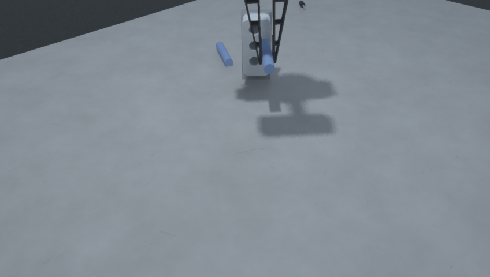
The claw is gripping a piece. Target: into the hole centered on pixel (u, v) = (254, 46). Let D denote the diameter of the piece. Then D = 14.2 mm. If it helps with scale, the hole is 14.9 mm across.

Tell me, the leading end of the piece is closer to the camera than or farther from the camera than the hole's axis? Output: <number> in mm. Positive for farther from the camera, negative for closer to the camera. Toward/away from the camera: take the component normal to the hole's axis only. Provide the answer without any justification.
-6.6
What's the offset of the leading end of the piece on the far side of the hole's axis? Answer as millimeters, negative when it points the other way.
-6.6
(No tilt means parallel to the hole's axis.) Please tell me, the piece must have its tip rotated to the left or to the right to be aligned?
To the right.
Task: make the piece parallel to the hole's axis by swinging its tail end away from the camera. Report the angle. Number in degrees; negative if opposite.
-3
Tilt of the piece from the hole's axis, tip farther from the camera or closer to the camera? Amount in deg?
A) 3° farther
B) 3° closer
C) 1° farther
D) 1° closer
B
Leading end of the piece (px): (264, 43)
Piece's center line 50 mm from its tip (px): (268, 60)
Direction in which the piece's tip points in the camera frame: [-0.04, -0.64, 0.76]
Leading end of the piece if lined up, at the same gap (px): (254, 47)
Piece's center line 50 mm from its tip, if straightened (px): (265, 59)
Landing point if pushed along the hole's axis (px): (264, 41)
